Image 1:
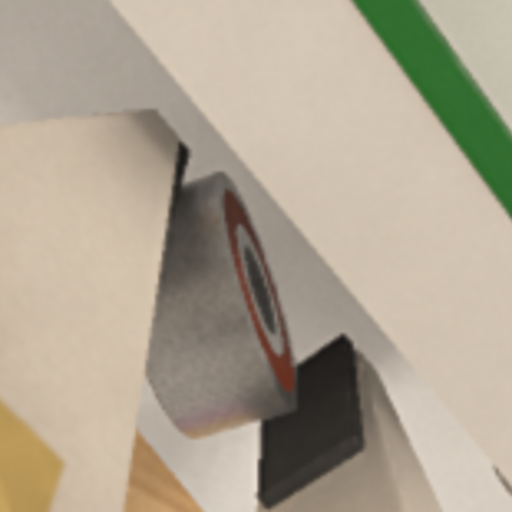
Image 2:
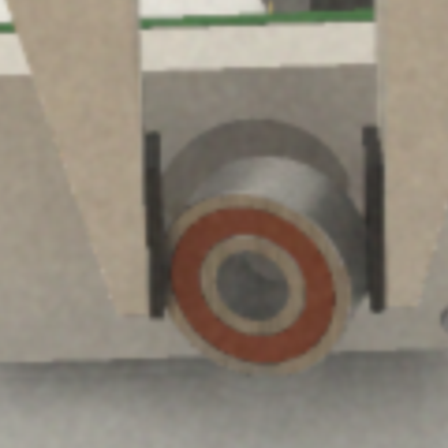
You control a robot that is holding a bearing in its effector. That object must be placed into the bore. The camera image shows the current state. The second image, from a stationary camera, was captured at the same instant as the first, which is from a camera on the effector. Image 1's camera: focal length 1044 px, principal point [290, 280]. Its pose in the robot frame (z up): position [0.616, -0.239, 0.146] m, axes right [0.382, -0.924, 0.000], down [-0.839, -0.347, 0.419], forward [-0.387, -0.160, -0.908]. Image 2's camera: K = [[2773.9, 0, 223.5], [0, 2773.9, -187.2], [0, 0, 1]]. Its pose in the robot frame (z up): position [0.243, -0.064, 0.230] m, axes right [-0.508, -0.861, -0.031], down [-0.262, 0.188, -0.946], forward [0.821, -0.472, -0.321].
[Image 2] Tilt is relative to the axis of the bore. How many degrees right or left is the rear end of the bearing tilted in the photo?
19° left.

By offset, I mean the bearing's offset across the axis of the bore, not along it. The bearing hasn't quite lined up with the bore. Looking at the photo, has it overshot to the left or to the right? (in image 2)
It has overshot to the right.

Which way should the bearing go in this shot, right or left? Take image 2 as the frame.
It should go left.

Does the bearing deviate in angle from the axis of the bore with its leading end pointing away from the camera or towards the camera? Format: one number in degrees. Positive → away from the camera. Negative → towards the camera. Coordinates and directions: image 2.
1
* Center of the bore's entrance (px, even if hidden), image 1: [338, 201]
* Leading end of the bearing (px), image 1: [260, 290]
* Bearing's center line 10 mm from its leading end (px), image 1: [182, 314]
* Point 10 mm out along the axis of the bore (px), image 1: [271, 250]
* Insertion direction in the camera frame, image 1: [0.79, -0.55, -0.26]
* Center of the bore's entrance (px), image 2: [255, 208]
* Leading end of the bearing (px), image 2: [278, 247]
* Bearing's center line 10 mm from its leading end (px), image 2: [257, 277]
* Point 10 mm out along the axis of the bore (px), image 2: [256, 238]
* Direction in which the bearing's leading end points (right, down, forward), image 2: [0.31, -0.30, 0.90]
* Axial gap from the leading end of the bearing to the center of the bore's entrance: 14.1 mm
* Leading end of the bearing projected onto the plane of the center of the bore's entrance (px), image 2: [275, 205]
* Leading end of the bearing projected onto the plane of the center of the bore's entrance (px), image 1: [355, 223]

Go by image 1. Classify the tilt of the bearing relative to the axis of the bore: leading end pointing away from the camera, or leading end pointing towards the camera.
Away

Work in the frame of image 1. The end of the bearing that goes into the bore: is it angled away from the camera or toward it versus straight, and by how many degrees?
Away from the camera, 7°

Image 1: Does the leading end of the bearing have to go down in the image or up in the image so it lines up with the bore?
Up

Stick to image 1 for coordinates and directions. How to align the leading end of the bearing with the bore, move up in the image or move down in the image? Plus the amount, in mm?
Up, 3.1 mm
